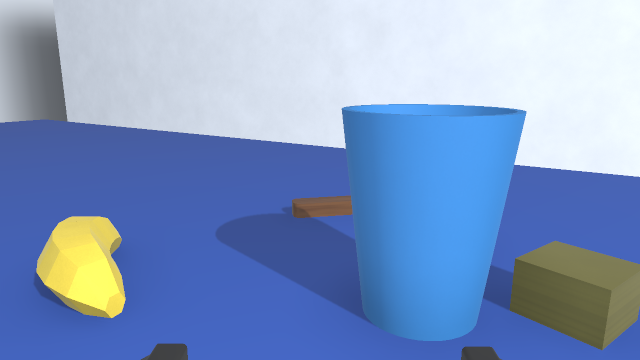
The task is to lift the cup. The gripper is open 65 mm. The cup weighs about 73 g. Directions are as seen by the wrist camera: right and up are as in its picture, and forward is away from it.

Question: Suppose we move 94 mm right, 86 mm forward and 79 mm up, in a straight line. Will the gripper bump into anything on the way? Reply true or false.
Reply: true

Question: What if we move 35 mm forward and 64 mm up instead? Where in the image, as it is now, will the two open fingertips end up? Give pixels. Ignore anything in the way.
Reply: (220, 112) and (425, 113)

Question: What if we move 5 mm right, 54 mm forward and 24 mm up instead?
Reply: (245, 230) and (426, 231)

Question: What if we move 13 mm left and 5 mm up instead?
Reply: (133, 337) and (404, 340)
